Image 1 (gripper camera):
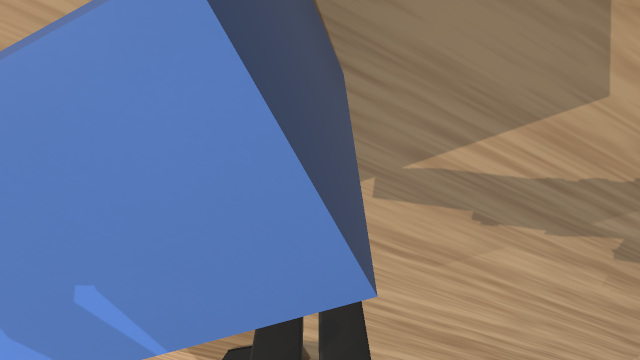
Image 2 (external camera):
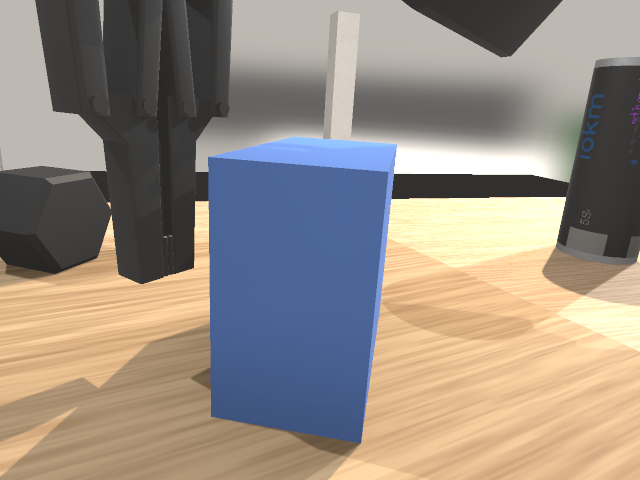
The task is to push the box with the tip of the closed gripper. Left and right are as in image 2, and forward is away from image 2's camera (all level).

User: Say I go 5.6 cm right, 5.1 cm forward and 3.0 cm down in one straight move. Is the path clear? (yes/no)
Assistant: no
